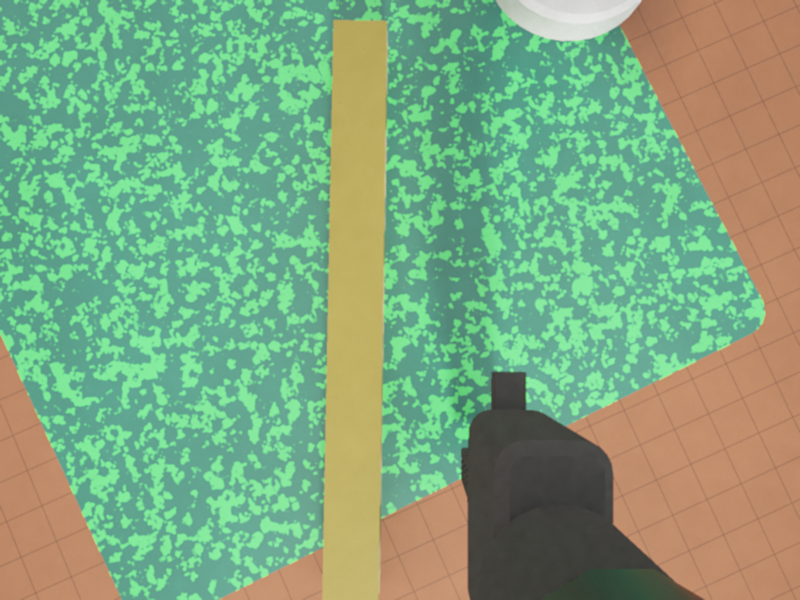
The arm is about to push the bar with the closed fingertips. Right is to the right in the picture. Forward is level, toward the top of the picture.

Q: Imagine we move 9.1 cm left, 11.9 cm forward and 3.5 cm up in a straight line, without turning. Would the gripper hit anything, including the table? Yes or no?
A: No
